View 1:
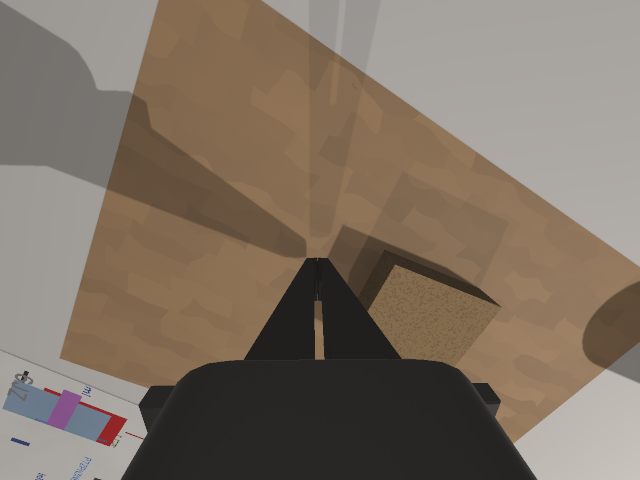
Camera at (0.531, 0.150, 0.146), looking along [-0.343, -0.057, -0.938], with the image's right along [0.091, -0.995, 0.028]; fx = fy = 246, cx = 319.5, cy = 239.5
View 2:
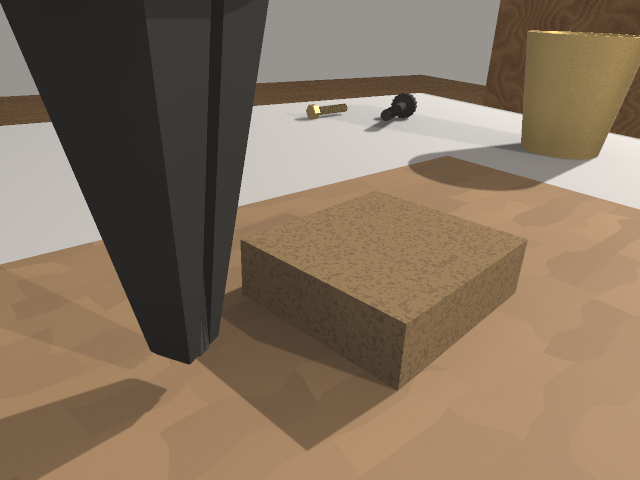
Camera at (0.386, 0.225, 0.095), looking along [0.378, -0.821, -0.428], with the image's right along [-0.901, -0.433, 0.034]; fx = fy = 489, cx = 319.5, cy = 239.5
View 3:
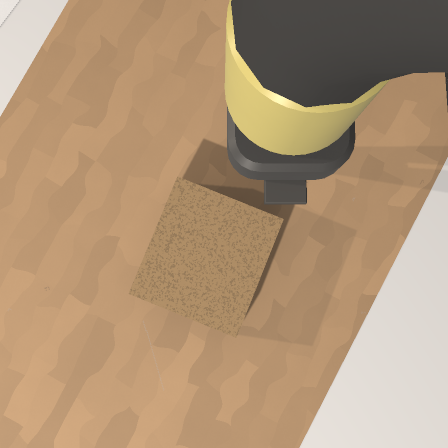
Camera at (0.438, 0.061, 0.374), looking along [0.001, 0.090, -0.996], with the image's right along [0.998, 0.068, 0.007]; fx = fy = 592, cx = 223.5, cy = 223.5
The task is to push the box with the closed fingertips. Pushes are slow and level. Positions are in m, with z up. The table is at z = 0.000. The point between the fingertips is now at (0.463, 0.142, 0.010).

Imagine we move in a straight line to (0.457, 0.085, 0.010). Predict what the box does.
It slides, and turns clockwise by about 20° (seen from above).

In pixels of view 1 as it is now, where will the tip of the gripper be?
(404, 280)

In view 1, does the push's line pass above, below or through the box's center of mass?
Above it

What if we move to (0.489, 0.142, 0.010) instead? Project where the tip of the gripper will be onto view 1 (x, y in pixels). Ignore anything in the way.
(321, 226)

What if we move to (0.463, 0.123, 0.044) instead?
(356, 299)

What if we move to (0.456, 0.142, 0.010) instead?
(316, 277)
